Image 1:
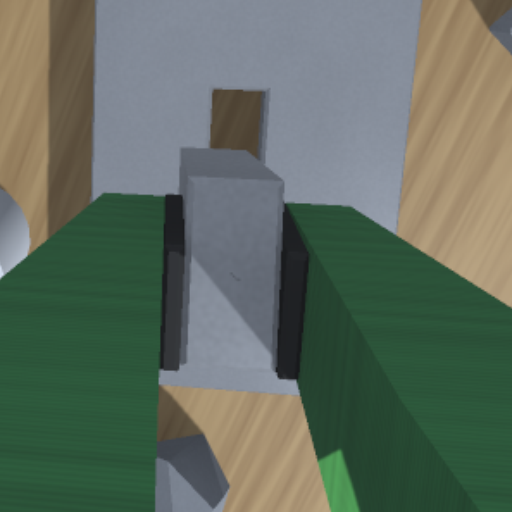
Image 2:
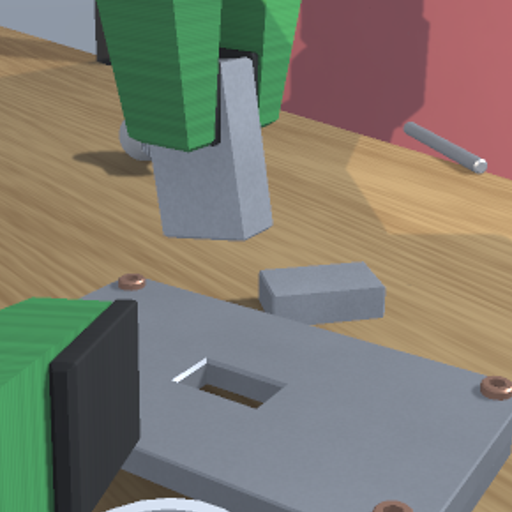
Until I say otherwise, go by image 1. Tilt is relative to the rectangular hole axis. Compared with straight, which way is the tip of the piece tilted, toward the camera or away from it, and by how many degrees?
Away from the camera, 9°

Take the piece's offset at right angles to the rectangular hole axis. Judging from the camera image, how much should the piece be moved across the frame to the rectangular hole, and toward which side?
6.9 mm toward the right

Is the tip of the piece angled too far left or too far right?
Too far left

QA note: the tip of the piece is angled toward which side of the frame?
Left

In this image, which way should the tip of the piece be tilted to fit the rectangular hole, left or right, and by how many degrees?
Right, 3 degrees
